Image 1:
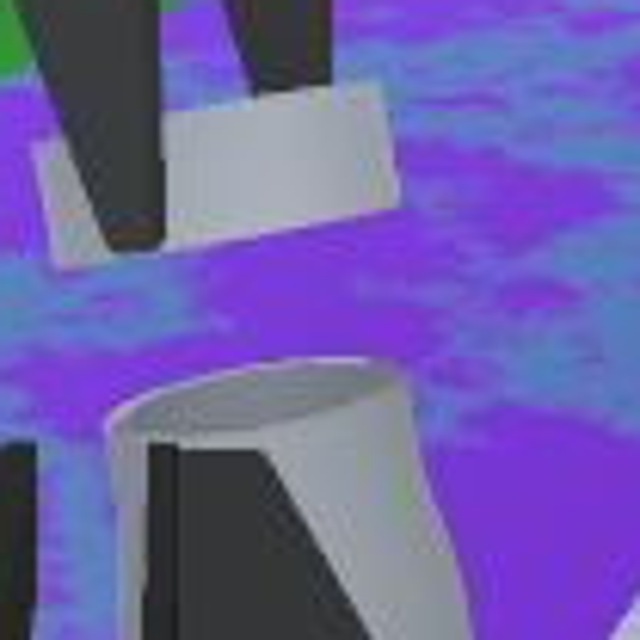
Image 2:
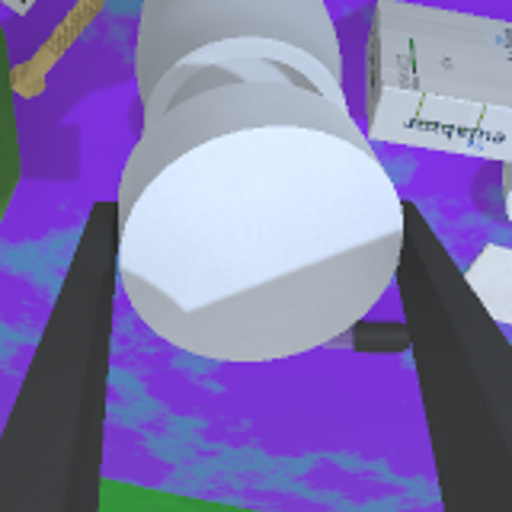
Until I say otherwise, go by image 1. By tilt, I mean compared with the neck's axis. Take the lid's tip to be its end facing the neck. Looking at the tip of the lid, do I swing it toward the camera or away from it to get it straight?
Away
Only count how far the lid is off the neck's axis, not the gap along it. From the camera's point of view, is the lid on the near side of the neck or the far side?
The near side.
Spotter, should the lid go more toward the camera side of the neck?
No
